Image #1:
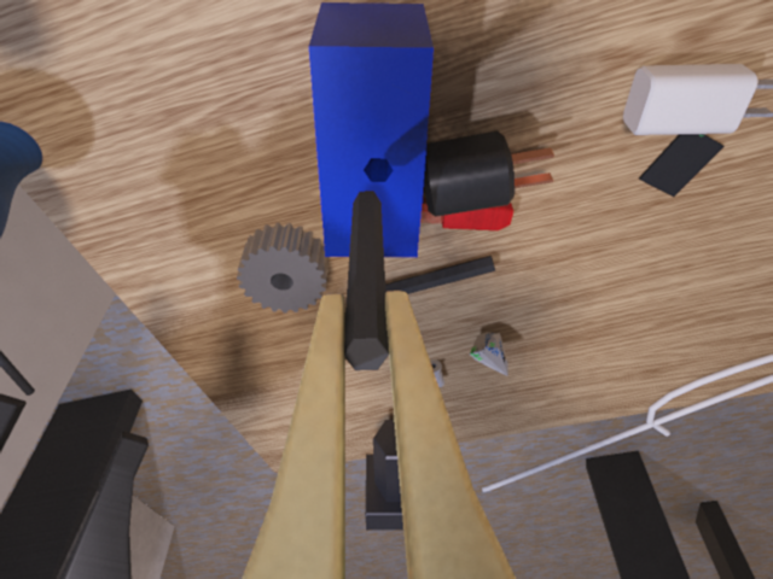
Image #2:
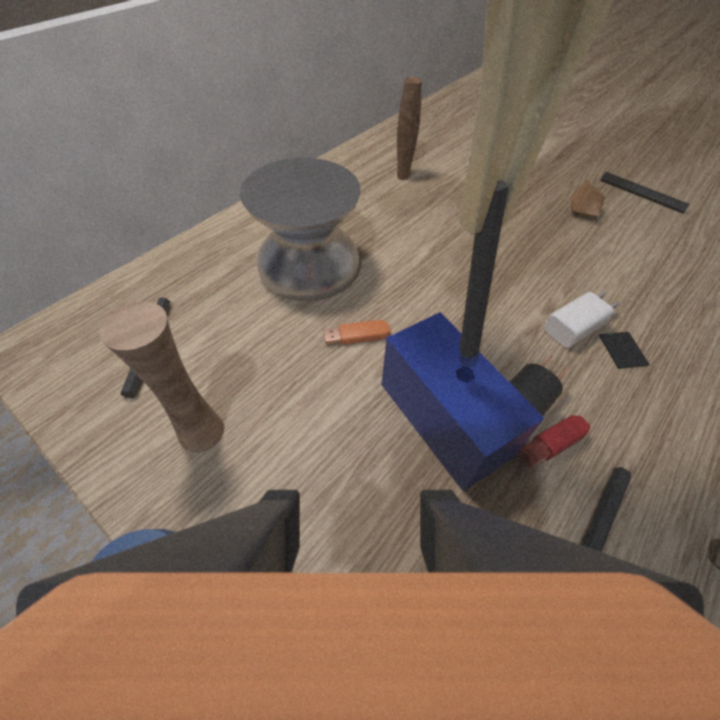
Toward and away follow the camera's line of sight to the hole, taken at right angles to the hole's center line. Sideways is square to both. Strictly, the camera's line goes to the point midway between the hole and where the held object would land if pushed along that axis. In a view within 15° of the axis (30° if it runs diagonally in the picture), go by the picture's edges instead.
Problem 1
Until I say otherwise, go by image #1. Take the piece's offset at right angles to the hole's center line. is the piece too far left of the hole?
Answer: yes
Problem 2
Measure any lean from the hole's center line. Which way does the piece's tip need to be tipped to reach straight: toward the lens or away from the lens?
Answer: Toward the lens, by 11°.
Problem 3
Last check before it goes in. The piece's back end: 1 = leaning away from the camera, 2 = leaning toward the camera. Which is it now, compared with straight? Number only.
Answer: 2
